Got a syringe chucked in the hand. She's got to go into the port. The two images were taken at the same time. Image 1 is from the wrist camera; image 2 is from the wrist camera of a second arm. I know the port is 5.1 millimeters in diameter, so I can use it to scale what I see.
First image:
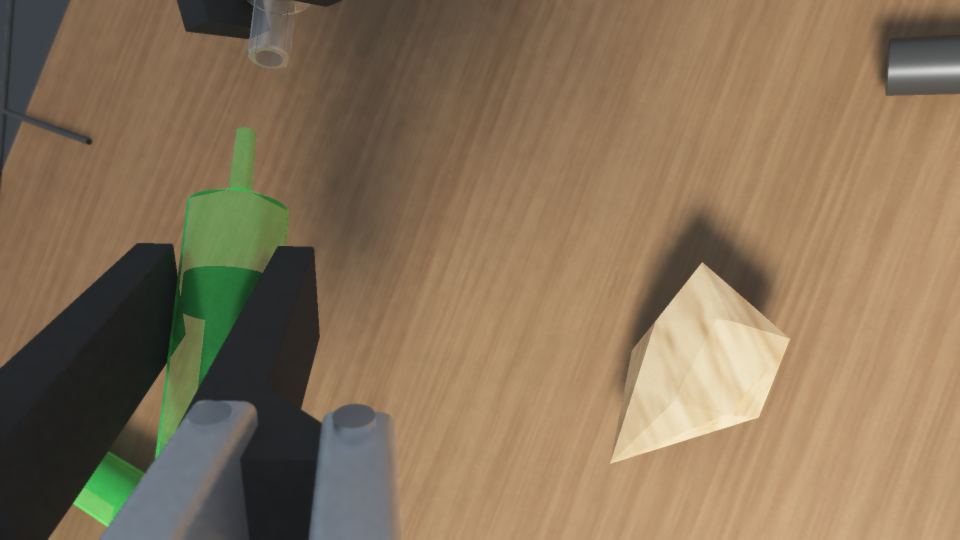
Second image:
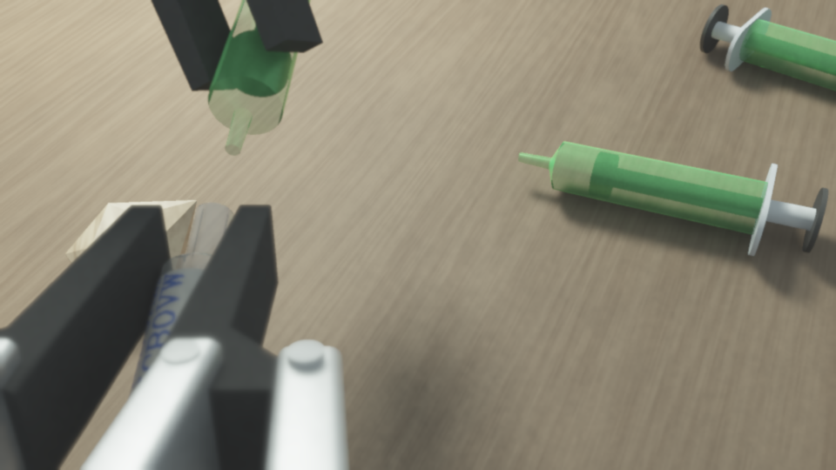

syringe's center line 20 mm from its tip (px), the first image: [235, 237]
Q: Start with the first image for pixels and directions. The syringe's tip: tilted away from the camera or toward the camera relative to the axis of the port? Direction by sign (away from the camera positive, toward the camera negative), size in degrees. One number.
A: -4
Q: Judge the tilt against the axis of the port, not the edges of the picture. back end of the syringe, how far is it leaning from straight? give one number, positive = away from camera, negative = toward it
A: +4°
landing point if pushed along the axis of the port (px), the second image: [220, 207]
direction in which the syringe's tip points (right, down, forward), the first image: [0.02, -0.96, 0.28]
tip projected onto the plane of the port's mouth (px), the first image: [255, 55]
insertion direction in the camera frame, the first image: [0.01, -0.94, 0.34]
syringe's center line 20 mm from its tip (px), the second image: [250, 91]
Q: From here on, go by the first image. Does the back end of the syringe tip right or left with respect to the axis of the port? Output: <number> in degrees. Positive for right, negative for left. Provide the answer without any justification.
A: 1
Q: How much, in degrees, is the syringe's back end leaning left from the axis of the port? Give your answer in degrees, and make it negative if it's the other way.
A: -1
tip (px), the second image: [232, 150]
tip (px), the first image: [246, 131]
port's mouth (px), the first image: [268, 58]
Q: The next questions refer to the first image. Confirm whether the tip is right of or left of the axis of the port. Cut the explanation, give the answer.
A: left
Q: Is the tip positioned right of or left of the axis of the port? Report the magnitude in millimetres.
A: 2.4 mm left
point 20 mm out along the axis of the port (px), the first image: [258, 154]
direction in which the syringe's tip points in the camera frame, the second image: [-0.04, 0.76, -0.65]
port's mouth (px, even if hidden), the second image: [215, 213]
